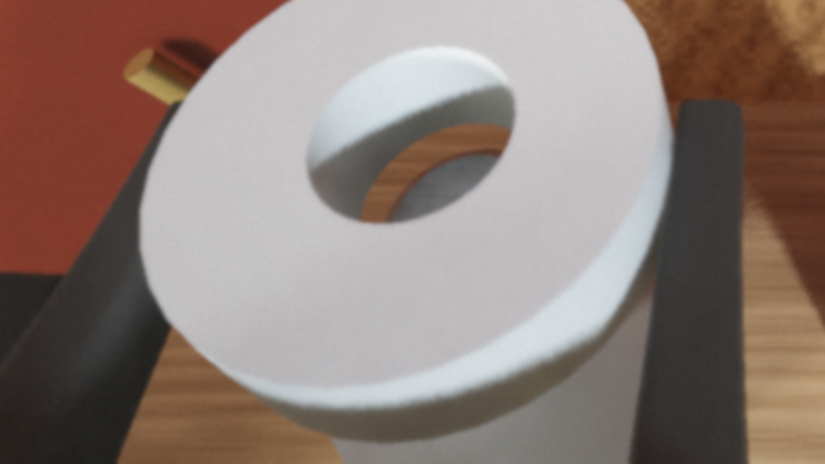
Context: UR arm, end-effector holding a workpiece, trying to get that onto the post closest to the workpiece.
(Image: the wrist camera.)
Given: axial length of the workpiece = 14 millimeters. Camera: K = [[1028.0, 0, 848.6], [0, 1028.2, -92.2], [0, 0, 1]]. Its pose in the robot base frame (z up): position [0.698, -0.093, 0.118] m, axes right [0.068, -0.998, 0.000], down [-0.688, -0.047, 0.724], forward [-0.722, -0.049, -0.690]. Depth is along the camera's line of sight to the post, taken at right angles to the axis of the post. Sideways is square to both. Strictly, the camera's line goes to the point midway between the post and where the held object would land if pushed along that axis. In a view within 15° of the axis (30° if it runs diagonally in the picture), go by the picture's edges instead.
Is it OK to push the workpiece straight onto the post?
Yes. It's lined up and straight, so slide it straight on.
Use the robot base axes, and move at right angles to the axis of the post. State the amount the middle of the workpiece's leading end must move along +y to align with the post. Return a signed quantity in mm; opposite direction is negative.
-0.2
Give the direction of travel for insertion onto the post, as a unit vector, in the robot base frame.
[-1.00, -0.07, 0.00]
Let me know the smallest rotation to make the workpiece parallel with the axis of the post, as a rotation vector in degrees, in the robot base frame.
[0, 0, 0]
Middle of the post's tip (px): [463, 215]
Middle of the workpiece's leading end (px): [455, 202]
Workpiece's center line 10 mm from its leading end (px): [426, 154]
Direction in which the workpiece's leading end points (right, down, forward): [0.00, 0.69, 0.73]
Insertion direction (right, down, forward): [0.00, 0.69, 0.72]
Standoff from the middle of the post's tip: 2.6 mm
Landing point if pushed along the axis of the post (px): [462, 214]
